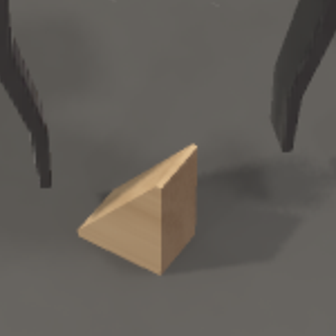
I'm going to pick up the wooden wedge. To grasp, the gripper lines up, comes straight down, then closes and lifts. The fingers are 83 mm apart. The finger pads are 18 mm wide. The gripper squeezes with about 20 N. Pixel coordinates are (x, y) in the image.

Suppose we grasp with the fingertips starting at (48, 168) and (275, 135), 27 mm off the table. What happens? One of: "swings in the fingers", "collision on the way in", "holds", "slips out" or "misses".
slips out
